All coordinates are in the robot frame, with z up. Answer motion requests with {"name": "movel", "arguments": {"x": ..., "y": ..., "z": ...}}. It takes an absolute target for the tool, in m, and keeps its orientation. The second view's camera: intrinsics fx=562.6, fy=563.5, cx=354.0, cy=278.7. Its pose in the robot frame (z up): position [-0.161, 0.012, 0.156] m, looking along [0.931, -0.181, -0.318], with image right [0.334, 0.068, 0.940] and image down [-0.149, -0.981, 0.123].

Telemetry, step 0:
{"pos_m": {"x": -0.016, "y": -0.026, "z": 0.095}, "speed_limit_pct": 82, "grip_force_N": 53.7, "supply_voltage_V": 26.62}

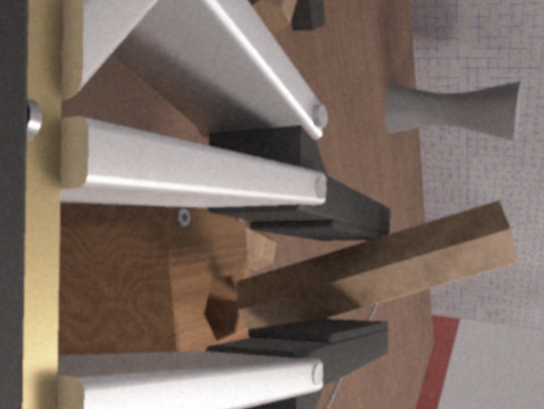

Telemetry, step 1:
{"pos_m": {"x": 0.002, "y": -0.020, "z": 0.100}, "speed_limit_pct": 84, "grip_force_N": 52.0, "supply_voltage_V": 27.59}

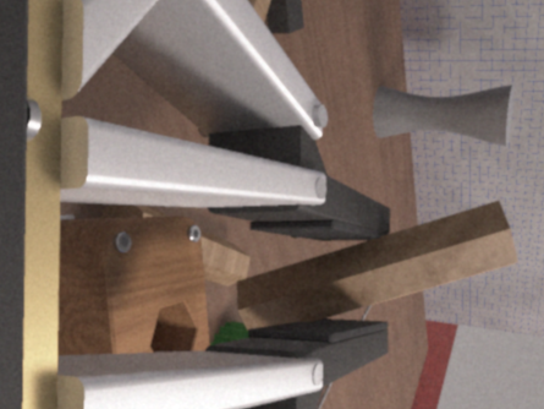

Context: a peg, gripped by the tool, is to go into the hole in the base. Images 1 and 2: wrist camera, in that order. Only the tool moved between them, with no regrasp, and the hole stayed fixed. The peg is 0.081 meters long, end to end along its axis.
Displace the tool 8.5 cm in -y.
{"name": "movel", "arguments": {"x": 0.002, "y": -0.105, "z": 0.100}}

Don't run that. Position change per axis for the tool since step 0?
{"x": 0.018, "y": 0.006, "z": 0.005}
